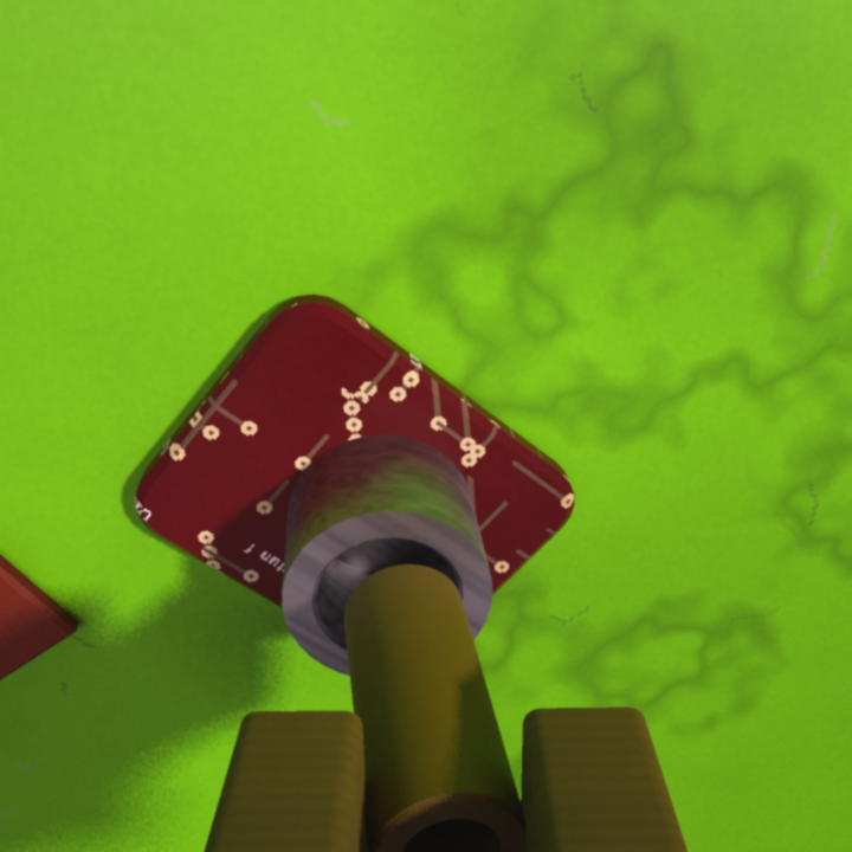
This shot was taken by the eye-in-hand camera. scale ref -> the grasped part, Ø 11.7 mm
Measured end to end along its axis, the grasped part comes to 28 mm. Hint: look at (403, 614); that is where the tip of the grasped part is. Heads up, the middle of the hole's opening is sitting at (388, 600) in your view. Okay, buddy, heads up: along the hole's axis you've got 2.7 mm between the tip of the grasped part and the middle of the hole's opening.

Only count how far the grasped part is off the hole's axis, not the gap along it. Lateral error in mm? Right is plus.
1 mm
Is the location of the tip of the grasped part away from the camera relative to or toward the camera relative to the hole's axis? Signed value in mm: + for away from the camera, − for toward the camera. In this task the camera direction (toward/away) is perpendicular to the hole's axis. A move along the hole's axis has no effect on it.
0
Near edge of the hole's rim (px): (382, 541)
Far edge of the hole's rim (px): (393, 654)
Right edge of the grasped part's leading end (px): (462, 605)
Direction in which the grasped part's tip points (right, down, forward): [-0.14, -0.45, 0.88]
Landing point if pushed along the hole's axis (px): (401, 596)
